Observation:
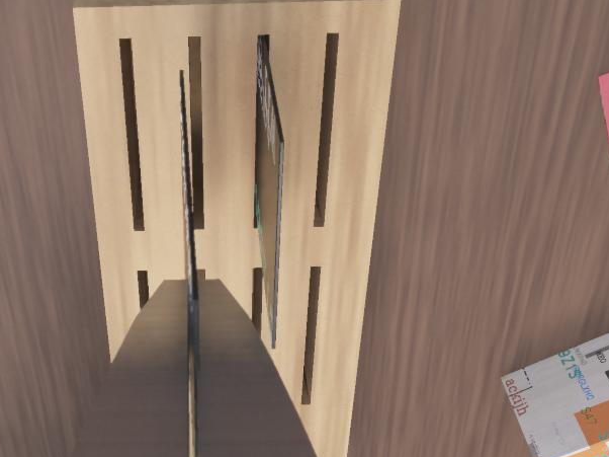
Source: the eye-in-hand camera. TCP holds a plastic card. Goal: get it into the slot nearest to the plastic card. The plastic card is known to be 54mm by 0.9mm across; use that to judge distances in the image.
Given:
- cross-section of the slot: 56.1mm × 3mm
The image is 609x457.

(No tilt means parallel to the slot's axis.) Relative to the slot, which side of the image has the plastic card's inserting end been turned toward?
Left

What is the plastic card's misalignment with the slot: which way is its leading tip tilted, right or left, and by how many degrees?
Left, 2 degrees

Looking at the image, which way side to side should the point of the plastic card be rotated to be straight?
Right

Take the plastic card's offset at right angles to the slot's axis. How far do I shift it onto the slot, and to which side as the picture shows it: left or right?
3 mm to the right

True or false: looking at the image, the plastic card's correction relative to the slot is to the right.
True
